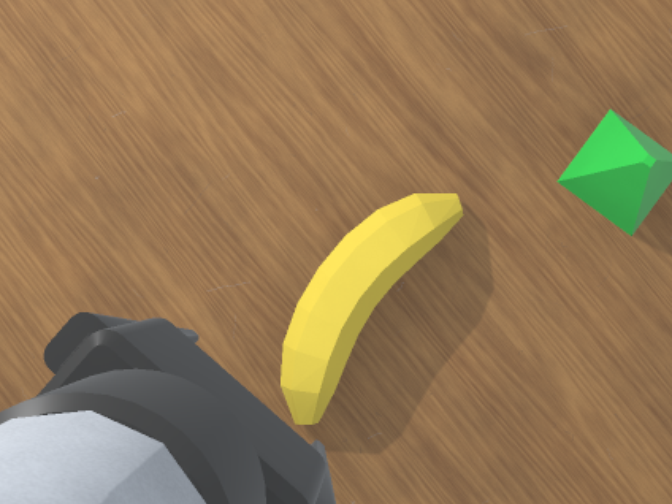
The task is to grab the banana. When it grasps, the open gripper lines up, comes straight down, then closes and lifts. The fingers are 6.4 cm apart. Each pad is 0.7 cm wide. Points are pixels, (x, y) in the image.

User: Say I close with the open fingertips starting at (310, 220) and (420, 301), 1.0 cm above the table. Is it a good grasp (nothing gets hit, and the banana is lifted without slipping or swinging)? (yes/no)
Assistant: yes
